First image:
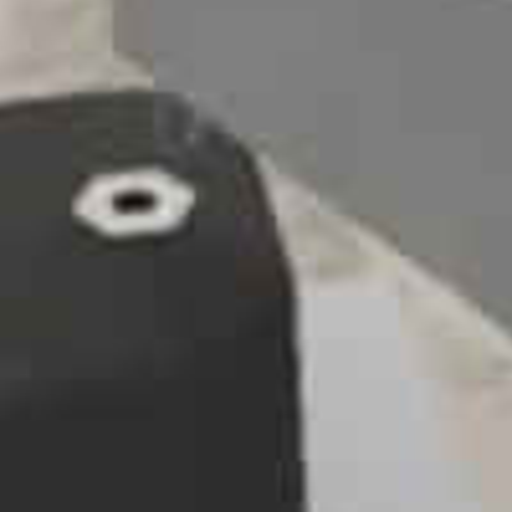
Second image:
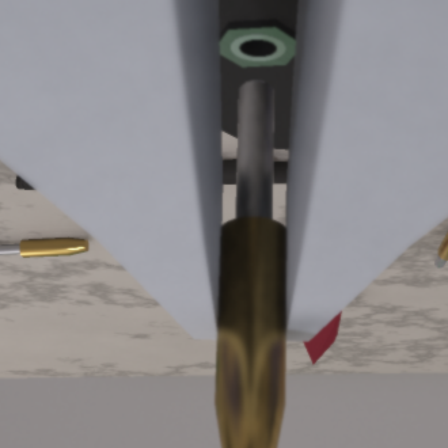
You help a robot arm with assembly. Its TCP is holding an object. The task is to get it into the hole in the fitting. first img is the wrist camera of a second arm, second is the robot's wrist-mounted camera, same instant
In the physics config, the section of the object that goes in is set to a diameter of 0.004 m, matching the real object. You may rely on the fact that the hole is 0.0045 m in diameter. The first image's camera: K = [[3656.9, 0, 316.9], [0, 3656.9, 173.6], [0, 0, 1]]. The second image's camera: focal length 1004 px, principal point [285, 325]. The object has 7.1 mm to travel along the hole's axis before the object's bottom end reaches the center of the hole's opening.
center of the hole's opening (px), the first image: [134, 202]
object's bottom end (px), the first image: [175, 143]
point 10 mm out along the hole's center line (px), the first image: [127, 102]
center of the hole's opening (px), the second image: [258, 48]
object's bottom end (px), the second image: [256, 87]
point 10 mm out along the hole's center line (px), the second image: [257, 127]
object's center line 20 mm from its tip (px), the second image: [253, 248]
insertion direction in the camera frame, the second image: [0.01, -0.98, 0.20]
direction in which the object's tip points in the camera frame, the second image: [0.01, -0.94, 0.35]
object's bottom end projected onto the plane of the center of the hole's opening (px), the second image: [257, 29]
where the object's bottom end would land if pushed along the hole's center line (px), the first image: [180, 214]

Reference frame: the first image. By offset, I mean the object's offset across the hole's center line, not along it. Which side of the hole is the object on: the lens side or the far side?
the lens side

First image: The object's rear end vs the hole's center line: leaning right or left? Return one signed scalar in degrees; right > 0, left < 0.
8

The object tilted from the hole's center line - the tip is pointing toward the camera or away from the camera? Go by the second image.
away

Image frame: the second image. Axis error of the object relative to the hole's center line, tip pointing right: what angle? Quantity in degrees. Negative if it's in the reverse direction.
0
